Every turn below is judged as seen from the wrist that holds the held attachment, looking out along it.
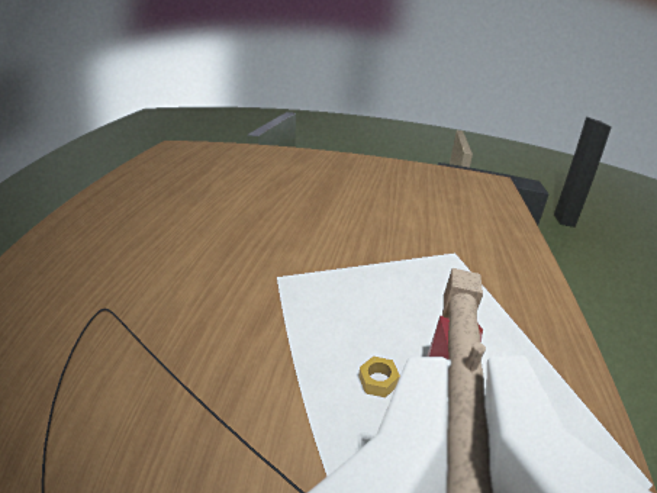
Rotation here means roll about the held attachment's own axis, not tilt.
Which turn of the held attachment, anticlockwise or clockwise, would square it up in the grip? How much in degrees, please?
Anticlockwise, 16°

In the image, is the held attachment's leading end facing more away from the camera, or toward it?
Away

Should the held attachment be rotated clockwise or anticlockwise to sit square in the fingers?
Anticlockwise
